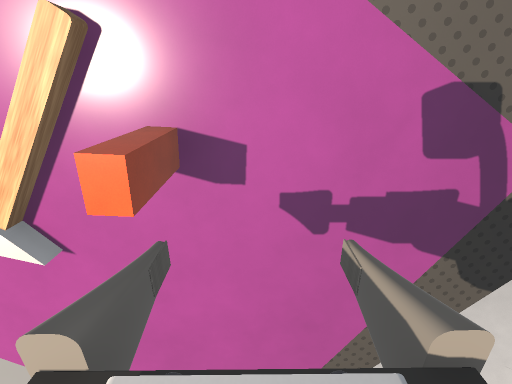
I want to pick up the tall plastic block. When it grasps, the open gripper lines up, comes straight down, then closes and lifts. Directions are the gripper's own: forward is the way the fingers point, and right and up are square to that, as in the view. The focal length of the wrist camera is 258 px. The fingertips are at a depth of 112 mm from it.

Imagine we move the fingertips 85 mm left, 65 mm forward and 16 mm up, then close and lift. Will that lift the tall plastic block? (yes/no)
yes

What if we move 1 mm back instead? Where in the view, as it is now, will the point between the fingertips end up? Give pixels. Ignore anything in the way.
(255, 254)

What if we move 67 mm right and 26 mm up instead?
(422, 196)

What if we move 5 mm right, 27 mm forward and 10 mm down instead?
(264, 238)

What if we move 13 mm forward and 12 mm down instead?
(255, 258)

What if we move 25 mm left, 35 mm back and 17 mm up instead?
(168, 276)

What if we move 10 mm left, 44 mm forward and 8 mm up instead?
(237, 195)

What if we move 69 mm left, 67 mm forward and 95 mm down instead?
(171, 301)

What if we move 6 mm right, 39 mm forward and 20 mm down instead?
(264, 241)
